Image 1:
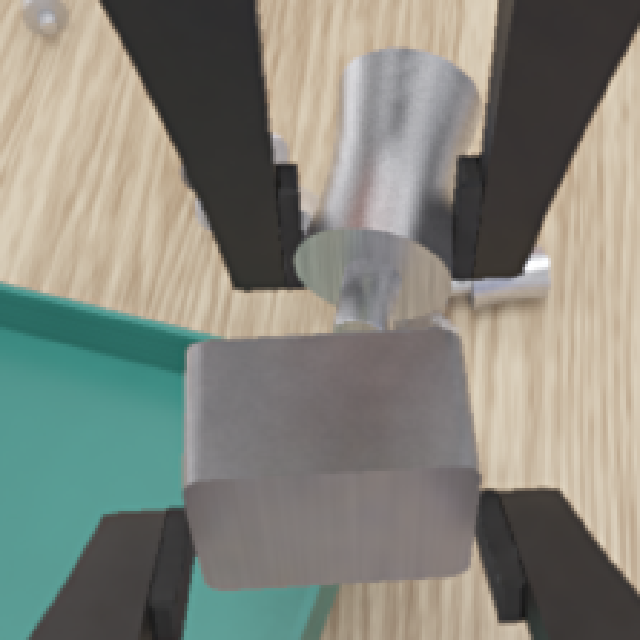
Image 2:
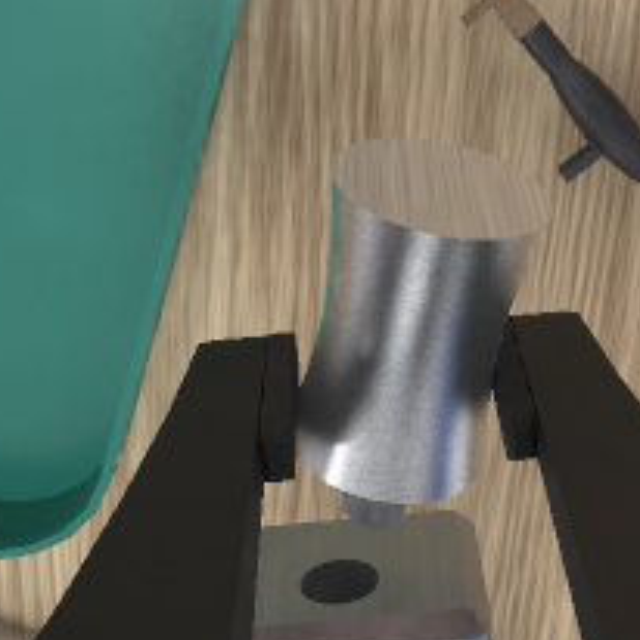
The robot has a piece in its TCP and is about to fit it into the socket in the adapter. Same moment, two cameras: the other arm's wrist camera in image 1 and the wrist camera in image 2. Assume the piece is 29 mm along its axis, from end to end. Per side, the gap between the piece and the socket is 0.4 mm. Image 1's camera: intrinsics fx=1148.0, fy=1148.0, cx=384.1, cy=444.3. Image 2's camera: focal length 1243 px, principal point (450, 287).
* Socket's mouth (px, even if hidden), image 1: (329, 370)
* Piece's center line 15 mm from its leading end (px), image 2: (405, 353)
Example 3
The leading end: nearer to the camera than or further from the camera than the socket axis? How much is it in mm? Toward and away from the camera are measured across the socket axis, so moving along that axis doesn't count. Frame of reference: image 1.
2 mm further
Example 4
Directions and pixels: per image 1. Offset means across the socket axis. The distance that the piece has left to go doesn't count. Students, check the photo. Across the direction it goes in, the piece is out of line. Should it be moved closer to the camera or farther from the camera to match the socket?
Closer
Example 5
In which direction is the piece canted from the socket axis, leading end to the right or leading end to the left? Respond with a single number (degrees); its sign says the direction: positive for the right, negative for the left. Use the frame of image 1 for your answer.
-14
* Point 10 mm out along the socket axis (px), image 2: (328, 472)
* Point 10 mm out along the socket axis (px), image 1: (324, 290)
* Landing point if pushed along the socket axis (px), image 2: (378, 564)
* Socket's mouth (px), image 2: (339, 581)
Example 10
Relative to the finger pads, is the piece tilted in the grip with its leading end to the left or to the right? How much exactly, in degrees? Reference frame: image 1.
14° left
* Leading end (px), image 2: (372, 505)
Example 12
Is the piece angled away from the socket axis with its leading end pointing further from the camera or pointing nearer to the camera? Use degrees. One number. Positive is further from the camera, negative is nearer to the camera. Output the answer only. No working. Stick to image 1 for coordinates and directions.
+10
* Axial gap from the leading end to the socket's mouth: 6 mm
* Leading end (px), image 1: (360, 336)
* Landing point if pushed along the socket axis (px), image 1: (363, 382)
